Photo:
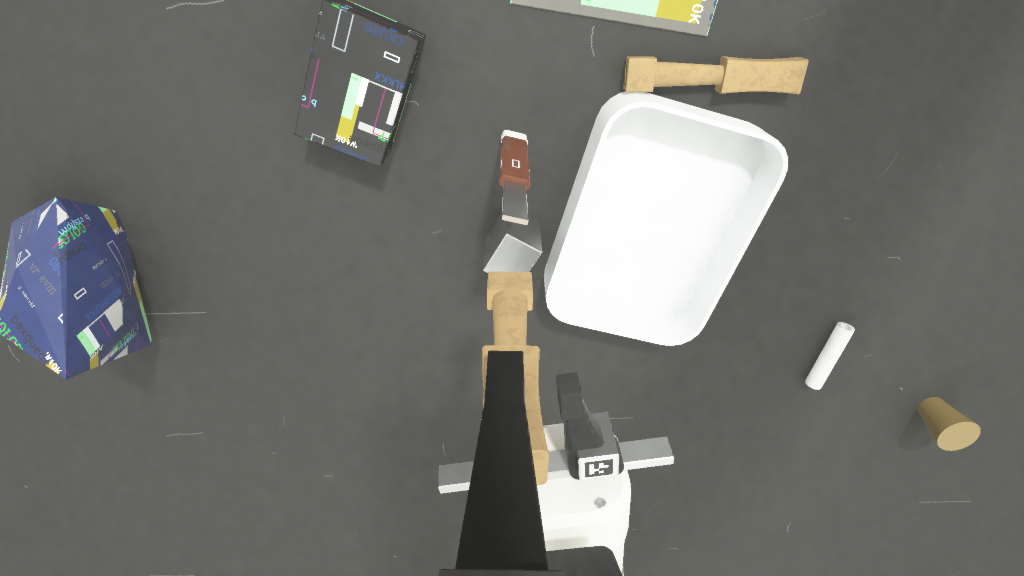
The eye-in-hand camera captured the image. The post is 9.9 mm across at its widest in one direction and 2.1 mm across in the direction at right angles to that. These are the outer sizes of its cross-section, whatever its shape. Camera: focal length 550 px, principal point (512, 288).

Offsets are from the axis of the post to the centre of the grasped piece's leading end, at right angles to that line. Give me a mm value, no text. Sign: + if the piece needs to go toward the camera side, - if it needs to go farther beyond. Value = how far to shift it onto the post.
19
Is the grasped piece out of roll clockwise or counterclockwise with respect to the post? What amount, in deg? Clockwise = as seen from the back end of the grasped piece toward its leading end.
counterclockwise, 12°
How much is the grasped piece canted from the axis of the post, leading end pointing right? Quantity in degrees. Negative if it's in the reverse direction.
-1
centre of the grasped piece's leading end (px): (509, 281)
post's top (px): (515, 220)
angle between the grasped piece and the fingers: 1°
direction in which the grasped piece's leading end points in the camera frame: [-0.01, -0.50, 0.87]
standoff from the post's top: 14 mm
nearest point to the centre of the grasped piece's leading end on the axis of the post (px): (515, 235)
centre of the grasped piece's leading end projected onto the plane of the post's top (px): (509, 263)
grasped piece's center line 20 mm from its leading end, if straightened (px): (509, 310)
